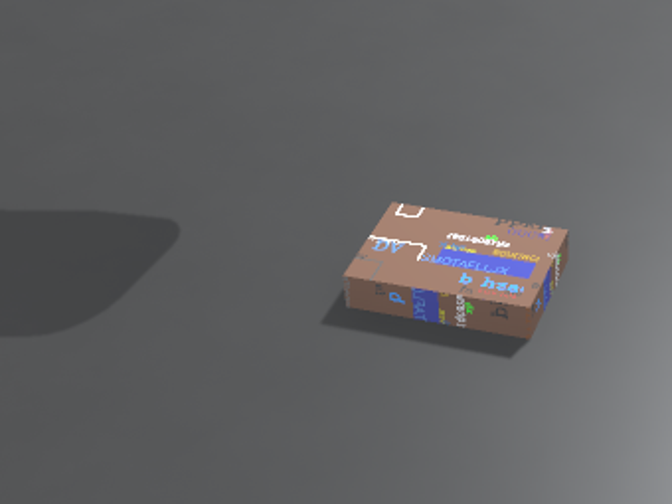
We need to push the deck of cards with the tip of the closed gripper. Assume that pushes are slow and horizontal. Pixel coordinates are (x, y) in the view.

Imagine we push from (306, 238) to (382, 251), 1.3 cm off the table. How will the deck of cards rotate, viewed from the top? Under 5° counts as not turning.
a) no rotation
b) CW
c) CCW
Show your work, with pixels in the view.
In the view, it goes mostly right.
The center of mass is at (458, 267). Projected to the push's height, it's at (458, 259).
The push's line passes through the center of mass.
Pushing right, through the center of mass, slides it with almost no turn.
Answer: a
